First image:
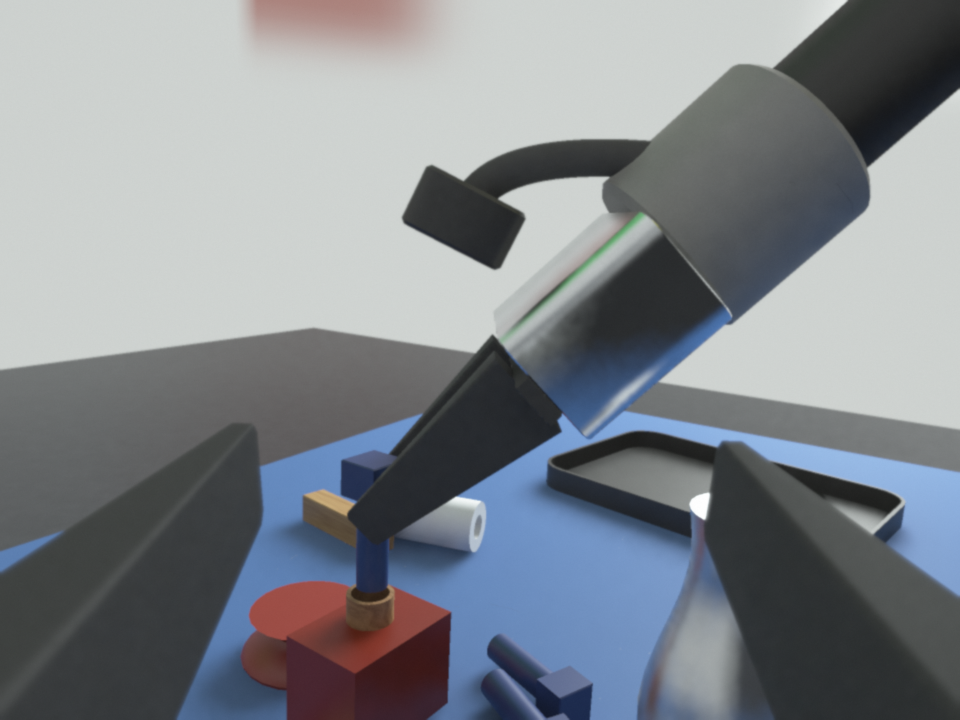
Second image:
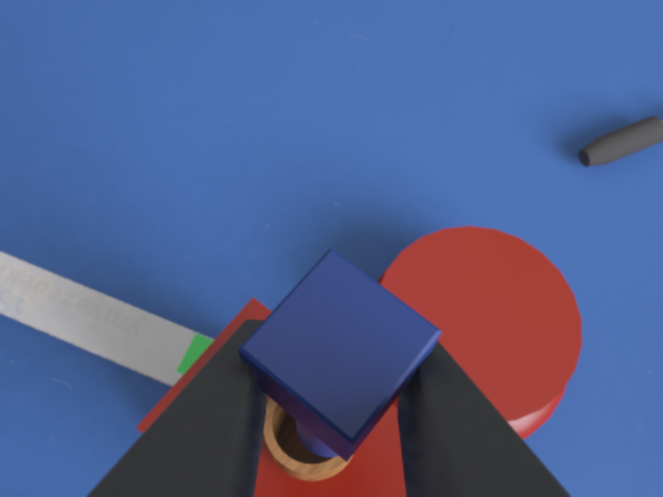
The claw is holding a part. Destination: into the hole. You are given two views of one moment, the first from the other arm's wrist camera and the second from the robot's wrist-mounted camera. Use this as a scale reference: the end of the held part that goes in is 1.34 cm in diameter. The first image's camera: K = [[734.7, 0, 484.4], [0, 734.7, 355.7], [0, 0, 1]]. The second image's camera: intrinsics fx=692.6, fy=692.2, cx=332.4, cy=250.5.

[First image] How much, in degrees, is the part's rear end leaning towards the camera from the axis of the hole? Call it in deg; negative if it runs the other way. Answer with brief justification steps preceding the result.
Tip at (372, 584)
50 mm back along its center line: (373, 470)
If it were straight, that would be at (374, 470)
The difference has a component of 0.3 px farther from the camera
At about 0.83 px/mm, that's 0.3 / 0.83 = 0.4 mm
Its rear end leans asin(0.4 / 50) = 0° that way
Answer: 0
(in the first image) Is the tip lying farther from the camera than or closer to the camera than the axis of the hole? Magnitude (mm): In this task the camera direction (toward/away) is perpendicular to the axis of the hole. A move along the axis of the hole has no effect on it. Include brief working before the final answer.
Tip at (372, 584), hole at (370, 592)
Gap along the axis ≈ 1.5 mm
Pushed straight in, it lands at (371, 588)
Its miss has a component of 4.2 px farther from the camera
Scale that way ≈ 1.2 px/mm
Offset = 4.2 / 1.2 = 3.5 mm
Answer: Farther, 3.5 mm
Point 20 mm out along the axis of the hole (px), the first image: (371, 547)
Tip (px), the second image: (330, 422)
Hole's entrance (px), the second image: (312, 422)
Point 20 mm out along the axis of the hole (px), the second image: (311, 401)
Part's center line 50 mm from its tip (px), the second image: (339, 349)
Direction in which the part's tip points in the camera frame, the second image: [-0.03, 0.42, 0.91]
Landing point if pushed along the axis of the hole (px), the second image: (329, 424)
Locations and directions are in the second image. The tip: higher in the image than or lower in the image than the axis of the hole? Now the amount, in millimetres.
Lower, 0.2 mm
